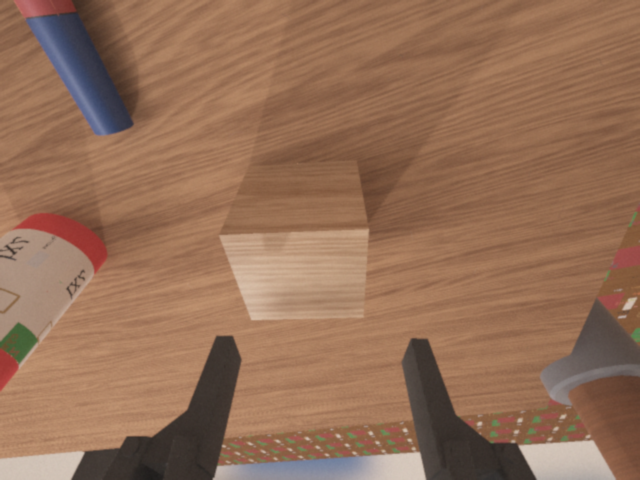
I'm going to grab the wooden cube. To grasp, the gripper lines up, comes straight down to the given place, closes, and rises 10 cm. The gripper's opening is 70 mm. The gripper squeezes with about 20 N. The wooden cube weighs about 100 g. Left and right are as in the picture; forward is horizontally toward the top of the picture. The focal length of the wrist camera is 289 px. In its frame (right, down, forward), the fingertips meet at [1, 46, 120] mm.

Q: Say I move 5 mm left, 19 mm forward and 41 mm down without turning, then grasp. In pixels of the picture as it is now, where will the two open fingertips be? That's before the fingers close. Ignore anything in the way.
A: [238, 248] and [384, 250]

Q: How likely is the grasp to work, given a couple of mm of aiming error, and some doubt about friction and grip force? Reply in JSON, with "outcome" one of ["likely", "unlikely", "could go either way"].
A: {"outcome": "likely"}

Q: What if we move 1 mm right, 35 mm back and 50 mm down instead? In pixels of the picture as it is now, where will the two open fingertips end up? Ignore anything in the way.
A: [268, 302] and [379, 304]

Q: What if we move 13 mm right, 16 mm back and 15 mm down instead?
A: [277, 335] and [419, 337]

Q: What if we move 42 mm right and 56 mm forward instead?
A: [345, 252] and [590, 255]

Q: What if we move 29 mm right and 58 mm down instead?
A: [312, 253] and [436, 255]
